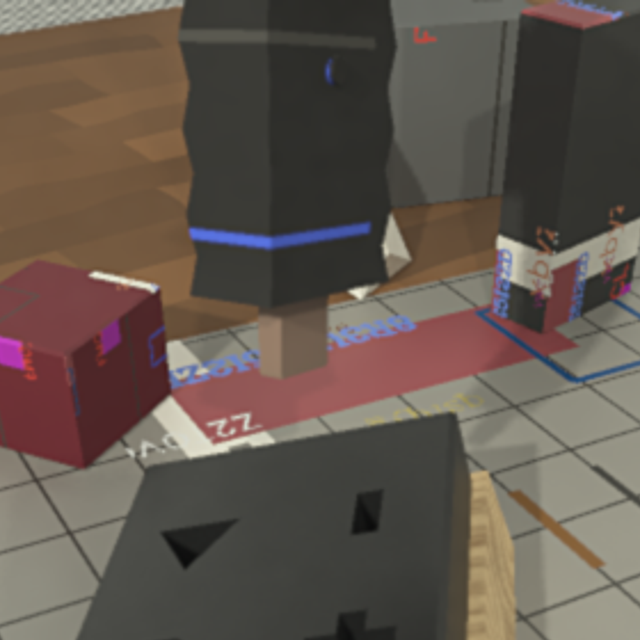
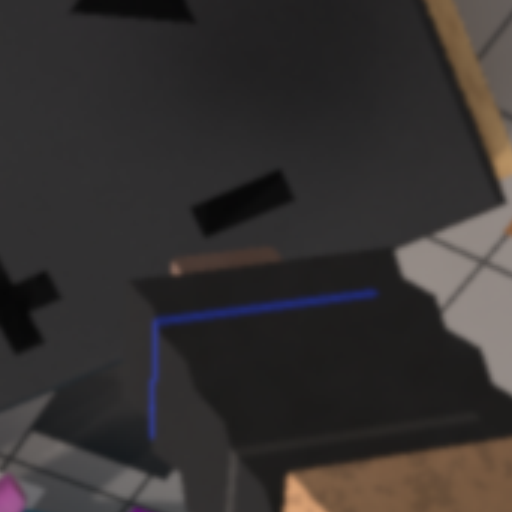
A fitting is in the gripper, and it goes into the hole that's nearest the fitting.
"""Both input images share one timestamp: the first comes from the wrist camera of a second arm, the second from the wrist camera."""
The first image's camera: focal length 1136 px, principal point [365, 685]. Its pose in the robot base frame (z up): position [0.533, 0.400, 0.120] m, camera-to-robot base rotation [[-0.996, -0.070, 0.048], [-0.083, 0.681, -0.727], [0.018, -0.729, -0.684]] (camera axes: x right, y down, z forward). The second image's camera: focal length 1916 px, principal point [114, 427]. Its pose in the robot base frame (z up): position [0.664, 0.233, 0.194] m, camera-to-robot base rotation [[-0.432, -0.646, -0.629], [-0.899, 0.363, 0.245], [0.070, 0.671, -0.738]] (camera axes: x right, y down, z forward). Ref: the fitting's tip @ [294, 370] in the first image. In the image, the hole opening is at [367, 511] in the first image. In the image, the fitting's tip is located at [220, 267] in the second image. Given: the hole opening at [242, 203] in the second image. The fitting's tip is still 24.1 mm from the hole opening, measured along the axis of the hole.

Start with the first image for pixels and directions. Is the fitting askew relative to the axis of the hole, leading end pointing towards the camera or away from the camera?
towards
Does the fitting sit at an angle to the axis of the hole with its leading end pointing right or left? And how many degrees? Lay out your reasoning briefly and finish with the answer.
Leading end at [294, 370]
30 mm back along its center line: [293, 117]
If it were straight, that would be at [220, 135]
The difference has a component of 75.7 px right
At about 8.53 px/mm, that's 75.7 / 8.53 = 8.9 mm
Its rear end leans asin(8.9 / 30) = 17° that way, so its leading end points left
So: 17° left
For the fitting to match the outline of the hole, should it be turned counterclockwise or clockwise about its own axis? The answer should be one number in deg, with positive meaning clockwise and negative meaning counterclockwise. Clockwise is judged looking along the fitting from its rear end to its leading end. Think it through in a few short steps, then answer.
Across its leading end, its midline runs from [284, 368] to [304, 372]
Matched to the hole, that would run from [281, 369] to [307, 371]
So it's rolled about 27° clockwise
So: -27
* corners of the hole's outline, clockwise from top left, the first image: [357, 493], [383, 488], [378, 531], [350, 535]
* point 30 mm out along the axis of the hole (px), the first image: [311, 320]
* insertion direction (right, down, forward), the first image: [0.24, 0.72, 0.65]
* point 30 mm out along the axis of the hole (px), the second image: [246, 323]
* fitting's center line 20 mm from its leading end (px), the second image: [296, 376]
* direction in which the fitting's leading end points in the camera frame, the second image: [-0.29, -0.55, 0.78]
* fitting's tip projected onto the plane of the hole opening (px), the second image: [219, 176]
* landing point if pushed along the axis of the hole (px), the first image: [341, 519]
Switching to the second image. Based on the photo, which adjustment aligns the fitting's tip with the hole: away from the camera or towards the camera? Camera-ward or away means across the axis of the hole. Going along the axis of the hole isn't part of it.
away
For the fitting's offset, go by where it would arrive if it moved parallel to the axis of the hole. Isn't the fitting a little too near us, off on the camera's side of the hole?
Yes
